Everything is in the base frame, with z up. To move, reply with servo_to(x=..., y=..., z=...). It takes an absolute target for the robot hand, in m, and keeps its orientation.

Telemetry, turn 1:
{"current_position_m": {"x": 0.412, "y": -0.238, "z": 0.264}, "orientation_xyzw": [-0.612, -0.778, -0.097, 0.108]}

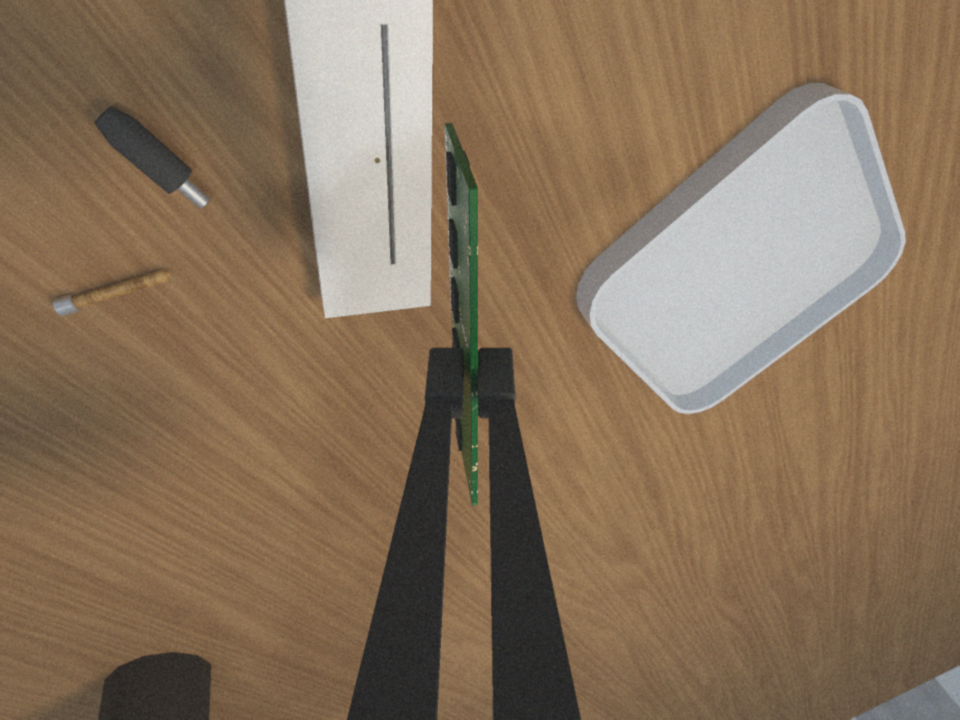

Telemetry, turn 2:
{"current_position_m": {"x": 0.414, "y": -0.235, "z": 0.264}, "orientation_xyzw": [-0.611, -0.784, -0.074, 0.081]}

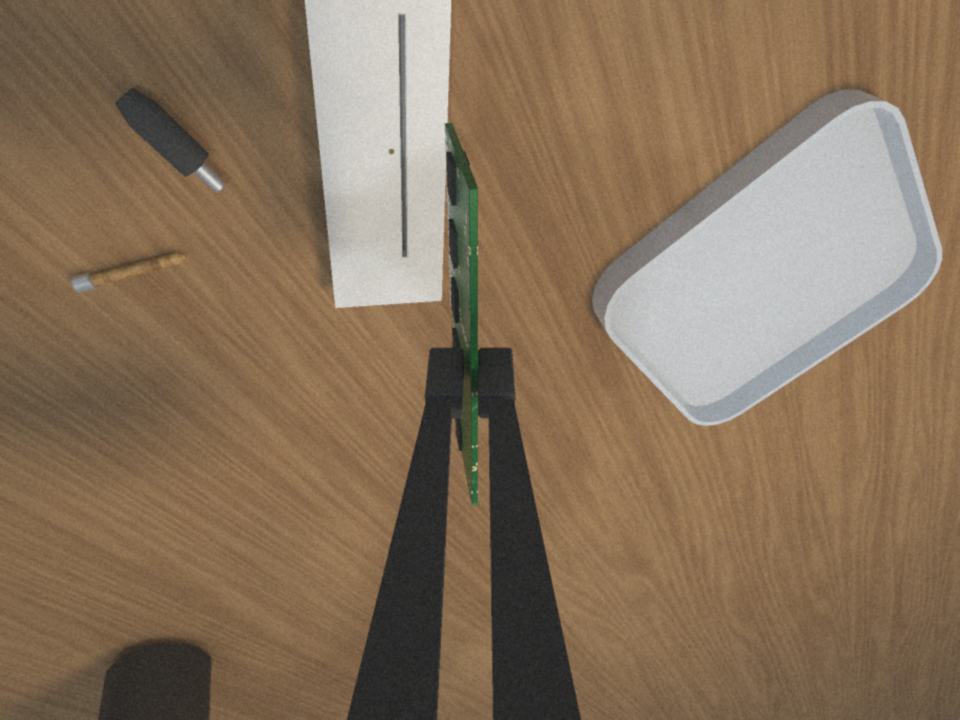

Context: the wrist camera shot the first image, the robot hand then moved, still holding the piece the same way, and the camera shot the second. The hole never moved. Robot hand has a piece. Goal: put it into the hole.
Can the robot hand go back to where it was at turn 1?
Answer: servo_to(x=0.412, y=-0.238, z=0.264)
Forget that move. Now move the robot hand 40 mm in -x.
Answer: servo_to(x=0.374, y=-0.235, z=0.264)
